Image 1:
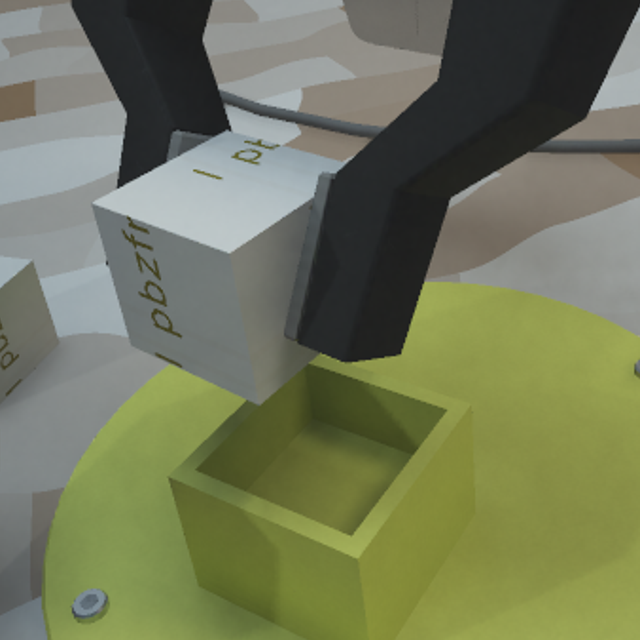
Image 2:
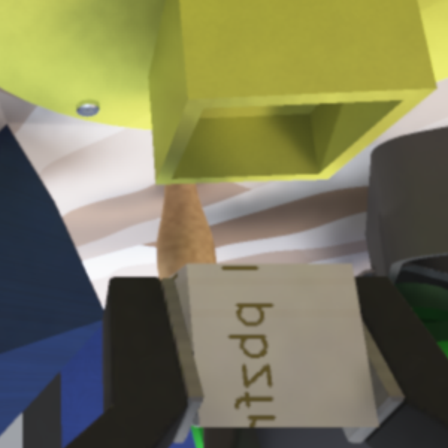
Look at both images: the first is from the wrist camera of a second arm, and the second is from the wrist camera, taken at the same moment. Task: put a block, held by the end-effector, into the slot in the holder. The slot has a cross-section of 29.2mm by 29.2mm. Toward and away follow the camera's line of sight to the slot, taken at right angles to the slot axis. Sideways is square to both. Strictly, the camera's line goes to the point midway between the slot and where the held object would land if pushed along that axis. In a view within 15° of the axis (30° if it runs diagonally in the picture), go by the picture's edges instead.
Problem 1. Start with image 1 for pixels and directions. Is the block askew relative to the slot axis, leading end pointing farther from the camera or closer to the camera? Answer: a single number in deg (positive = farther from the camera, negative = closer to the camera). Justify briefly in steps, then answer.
If it were straight, the block would be seen about 55° from end-on
It's seen about 55° from end-on
Its tail end leans 55 - 55 = 0°
Answer: 0

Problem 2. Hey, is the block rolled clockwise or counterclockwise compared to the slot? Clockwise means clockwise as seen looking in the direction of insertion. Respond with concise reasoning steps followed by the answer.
Across its leading end, its midline runs from (192, 374) to (310, 284)
Matched to the slot, that would run from (197, 376) to (304, 282)
So it's rolled about 5° clockwise
Answer: clockwise
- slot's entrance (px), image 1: (325, 438)
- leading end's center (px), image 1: (254, 326)
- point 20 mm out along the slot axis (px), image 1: (309, 339)
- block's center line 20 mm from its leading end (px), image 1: (232, 207)
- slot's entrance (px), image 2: (269, 145)
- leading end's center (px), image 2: (238, 279)
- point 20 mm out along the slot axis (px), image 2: (283, 255)
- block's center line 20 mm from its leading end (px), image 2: (250, 398)
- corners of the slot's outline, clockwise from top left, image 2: (203, 108), (404, 99), (319, 174), (171, 179)
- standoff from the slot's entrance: 23.1 mm
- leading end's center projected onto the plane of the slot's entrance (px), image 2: (225, 156)
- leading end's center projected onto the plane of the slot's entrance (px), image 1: (276, 443)

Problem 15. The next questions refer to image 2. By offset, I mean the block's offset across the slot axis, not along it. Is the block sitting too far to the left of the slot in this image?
Yes

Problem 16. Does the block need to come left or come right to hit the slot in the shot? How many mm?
Right, 7.5 mm
